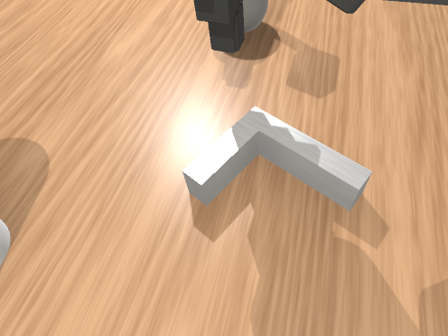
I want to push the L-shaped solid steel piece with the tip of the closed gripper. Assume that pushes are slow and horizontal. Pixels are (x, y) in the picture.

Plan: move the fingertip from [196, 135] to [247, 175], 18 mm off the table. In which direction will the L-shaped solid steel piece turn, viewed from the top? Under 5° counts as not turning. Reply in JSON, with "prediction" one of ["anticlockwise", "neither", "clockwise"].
{"prediction": "anticlockwise"}
